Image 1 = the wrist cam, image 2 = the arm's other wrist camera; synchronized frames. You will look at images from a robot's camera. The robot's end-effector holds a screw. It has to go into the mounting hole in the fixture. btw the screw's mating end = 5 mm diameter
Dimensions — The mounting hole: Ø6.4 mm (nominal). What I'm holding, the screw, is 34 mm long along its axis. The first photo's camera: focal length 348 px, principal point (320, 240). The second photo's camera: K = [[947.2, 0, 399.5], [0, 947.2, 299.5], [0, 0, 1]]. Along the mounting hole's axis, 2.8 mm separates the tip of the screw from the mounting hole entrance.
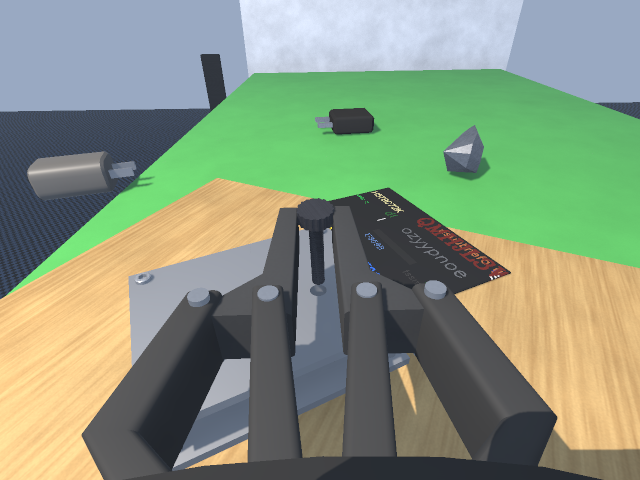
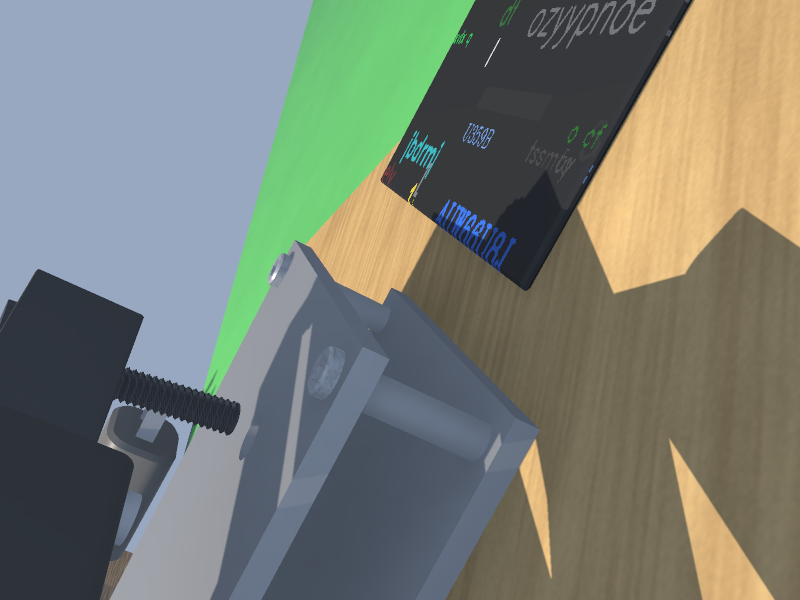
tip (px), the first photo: (318, 280)
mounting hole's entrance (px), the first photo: (318, 290)
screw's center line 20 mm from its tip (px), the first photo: (316, 240)
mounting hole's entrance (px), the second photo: (249, 438)
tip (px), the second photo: (234, 419)
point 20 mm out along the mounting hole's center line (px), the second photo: (114, 382)
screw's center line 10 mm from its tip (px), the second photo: (166, 398)
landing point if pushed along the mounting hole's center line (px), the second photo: (251, 426)
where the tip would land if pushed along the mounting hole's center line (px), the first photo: (318, 286)

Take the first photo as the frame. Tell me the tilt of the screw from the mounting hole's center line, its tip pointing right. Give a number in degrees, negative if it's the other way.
1

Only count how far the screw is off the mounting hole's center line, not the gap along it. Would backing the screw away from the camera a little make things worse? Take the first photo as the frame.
Yes

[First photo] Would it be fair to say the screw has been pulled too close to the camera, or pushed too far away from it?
pushed

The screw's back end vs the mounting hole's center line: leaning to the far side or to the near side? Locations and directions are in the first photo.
near side

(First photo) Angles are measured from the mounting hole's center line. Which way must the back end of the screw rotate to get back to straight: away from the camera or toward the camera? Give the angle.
Away from the camera, 7°

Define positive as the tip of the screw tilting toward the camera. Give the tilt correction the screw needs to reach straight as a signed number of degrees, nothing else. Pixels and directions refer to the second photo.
5

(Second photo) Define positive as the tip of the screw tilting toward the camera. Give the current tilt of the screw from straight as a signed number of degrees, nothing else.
-5

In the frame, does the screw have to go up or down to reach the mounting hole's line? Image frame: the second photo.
It has to go down in the frame.

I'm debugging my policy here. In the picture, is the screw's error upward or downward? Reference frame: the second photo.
Upward
